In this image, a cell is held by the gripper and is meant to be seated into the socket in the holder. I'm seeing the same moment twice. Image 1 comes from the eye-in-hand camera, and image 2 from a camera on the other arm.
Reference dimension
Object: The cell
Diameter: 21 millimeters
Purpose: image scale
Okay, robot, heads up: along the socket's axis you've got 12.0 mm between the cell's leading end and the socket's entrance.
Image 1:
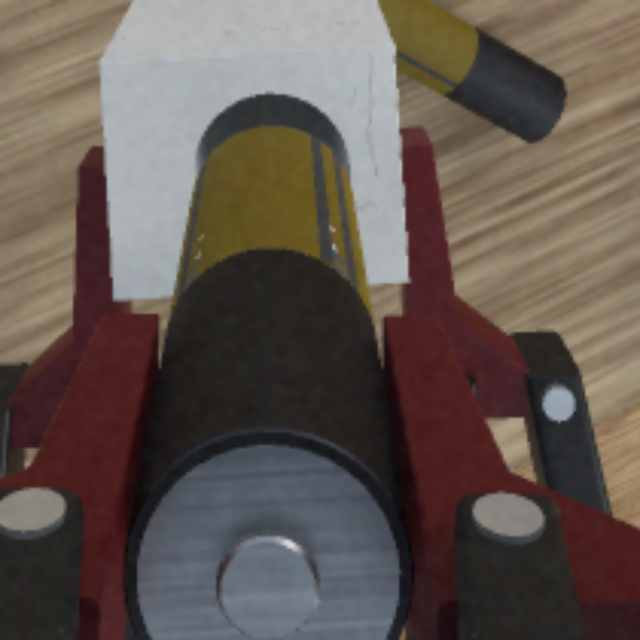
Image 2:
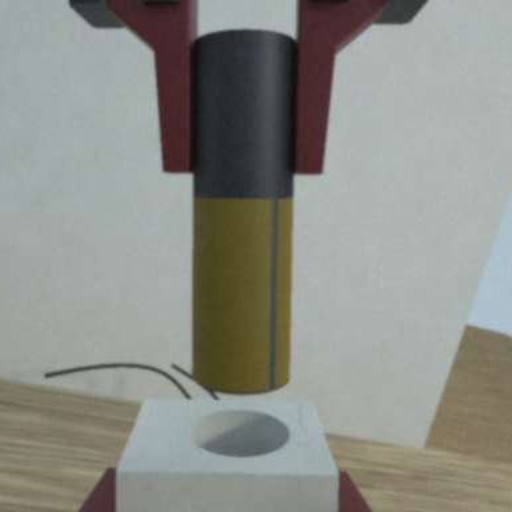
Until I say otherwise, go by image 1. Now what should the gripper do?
It's lined up and straight, so slide it straight in.
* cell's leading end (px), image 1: [272, 205]
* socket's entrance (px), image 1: [271, 172]
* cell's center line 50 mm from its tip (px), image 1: [270, 421]
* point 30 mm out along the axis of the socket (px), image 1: [271, 265]
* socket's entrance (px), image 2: [239, 431]
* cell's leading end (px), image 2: [240, 377]
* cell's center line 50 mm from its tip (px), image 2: [243, 141]
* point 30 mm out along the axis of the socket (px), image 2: [241, 294]
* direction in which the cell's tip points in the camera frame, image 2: [-0.01, 1.00, 0.08]
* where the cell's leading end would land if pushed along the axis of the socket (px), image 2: [239, 431]
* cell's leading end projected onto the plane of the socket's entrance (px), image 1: [272, 172]
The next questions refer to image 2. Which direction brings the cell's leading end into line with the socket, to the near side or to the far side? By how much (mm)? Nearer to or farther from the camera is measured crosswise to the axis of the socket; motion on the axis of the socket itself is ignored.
0.0 mm
